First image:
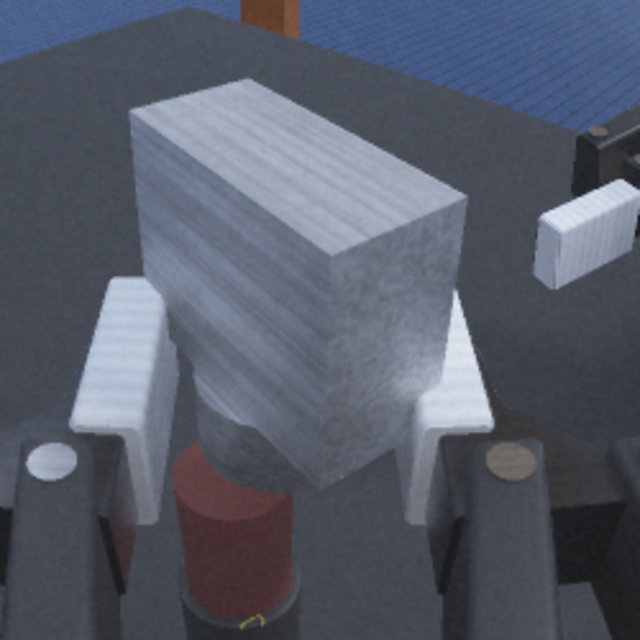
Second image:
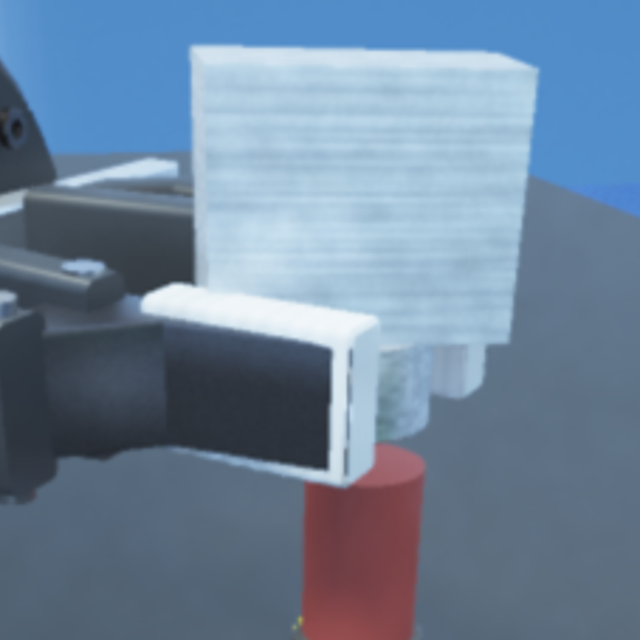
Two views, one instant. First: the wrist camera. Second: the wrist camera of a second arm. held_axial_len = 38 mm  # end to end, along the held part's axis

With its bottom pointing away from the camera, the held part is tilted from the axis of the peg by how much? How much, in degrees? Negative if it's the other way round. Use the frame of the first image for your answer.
0
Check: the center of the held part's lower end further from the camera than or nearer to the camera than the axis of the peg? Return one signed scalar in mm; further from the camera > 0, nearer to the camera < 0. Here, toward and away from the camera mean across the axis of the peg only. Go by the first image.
-0.4
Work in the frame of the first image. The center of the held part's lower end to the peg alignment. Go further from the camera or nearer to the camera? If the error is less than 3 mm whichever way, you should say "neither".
neither
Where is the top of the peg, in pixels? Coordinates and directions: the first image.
[232, 473]
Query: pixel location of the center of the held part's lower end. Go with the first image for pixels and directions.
[280, 433]
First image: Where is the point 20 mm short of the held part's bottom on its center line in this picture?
[280, 300]
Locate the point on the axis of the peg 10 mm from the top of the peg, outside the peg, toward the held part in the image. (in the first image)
[229, 418]
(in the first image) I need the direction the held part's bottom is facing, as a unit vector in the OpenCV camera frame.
[0.00, 0.89, 0.45]
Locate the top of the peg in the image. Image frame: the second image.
[364, 463]
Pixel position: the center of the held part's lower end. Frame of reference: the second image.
[345, 416]
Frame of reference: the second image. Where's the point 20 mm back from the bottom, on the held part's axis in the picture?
[352, 239]
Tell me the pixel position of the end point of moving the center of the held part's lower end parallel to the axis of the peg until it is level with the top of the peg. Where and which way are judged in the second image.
[343, 478]
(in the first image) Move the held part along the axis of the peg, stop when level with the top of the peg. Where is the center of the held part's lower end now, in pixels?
[280, 474]
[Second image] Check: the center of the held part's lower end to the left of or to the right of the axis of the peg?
left
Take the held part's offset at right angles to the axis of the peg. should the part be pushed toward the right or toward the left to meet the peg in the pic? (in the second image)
toward the right
